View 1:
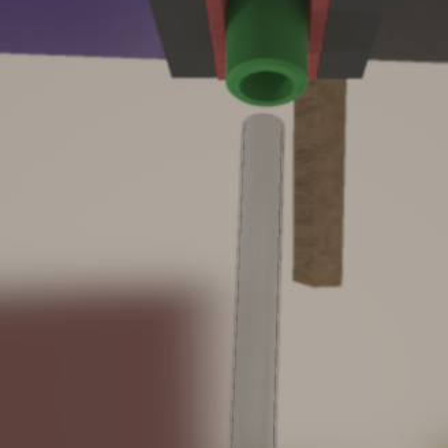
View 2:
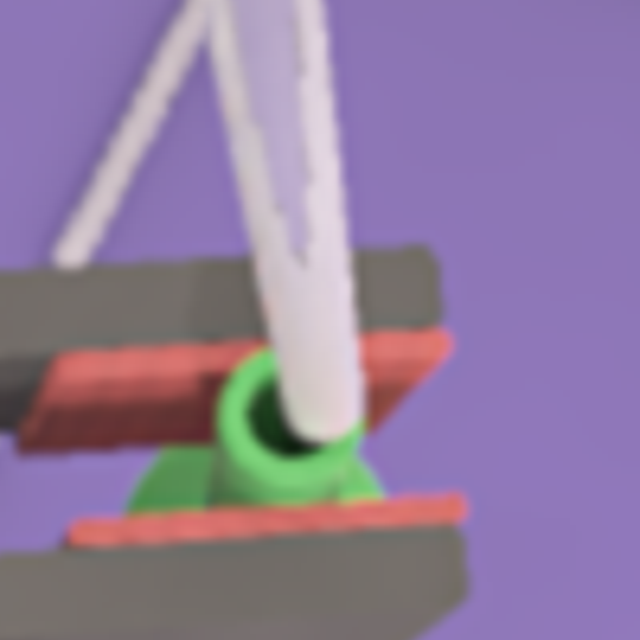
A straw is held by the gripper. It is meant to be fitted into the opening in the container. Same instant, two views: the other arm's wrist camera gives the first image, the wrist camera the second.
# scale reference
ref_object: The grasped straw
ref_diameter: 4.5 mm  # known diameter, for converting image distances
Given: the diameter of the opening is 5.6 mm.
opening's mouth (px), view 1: (266, 86)
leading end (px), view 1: (263, 126)
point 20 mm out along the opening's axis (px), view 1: (264, 276)
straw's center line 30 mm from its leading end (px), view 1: (253, 409)
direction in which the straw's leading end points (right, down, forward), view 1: [0.03, -0.97, 0.24]
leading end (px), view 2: (323, 401)
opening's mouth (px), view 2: (292, 413)
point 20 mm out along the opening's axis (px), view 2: (315, 321)
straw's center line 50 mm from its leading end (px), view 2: (284, 150)
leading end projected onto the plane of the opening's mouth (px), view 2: (319, 415)
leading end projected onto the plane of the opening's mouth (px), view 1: (263, 95)
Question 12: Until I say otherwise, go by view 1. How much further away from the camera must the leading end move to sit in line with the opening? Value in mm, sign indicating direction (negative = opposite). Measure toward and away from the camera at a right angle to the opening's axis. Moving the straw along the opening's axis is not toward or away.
-2
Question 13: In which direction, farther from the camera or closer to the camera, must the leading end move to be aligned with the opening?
closer
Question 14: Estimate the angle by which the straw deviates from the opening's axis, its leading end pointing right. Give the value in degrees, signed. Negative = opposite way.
1
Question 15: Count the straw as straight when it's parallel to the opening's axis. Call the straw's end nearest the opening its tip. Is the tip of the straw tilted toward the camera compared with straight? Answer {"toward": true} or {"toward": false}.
{"toward": false}
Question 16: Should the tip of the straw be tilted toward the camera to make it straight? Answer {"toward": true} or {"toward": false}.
{"toward": true}
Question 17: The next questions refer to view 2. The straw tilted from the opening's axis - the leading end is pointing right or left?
right
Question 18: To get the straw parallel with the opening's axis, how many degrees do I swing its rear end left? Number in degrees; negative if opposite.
-6
